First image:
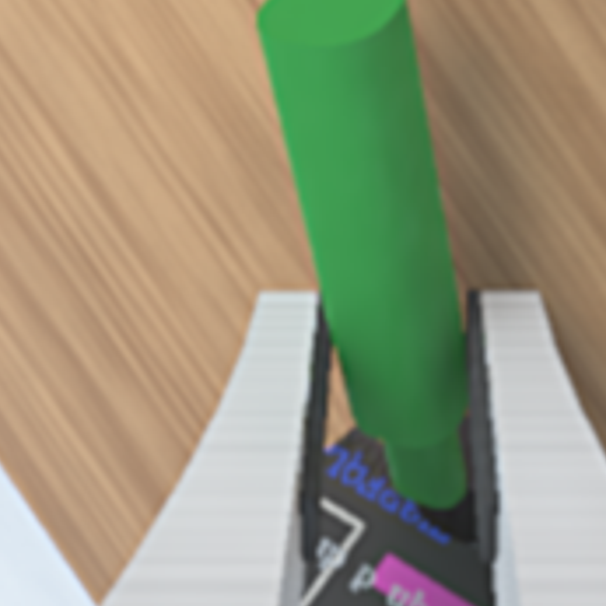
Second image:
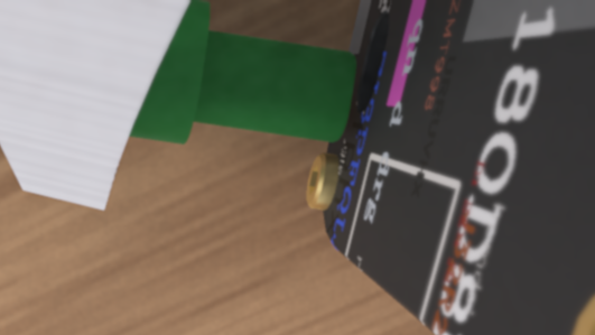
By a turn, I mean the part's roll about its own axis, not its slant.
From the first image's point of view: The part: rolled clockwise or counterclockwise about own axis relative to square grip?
Clockwise
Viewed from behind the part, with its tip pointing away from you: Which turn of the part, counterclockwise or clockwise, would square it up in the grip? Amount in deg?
Counterclockwise, 23 deg
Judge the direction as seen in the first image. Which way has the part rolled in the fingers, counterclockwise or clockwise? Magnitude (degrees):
Clockwise, 23 deg
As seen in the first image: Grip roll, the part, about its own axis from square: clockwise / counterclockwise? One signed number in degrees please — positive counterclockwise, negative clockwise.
-23
